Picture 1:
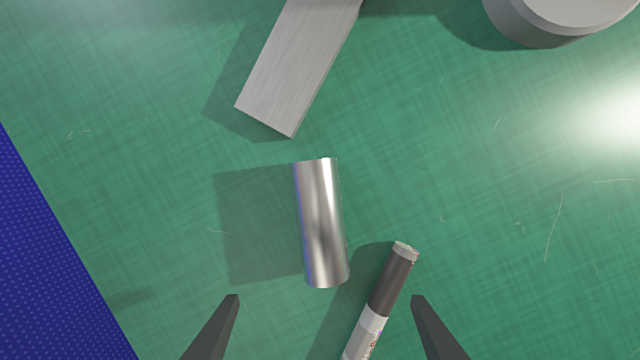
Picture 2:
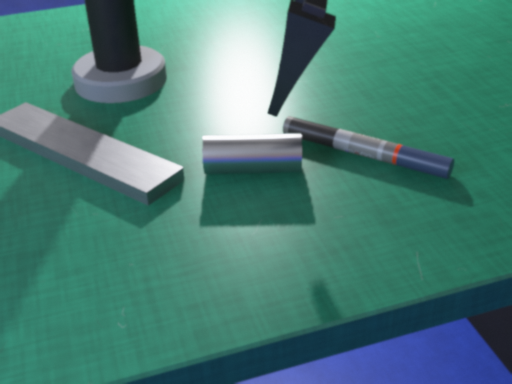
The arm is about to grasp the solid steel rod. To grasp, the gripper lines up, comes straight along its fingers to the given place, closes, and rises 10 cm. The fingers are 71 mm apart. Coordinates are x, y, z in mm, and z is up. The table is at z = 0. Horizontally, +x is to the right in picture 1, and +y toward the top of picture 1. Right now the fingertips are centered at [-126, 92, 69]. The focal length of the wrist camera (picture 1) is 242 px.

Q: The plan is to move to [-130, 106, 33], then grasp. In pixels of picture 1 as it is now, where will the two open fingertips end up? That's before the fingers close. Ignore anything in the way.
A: [254, 236] and [381, 236]

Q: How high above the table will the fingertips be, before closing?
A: 33 mm

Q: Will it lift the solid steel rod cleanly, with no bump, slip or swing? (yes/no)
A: no

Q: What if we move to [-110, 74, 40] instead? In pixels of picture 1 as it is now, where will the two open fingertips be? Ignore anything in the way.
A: [288, 299] and [420, 299]

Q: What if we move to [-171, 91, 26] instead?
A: [189, 257] and [308, 257]
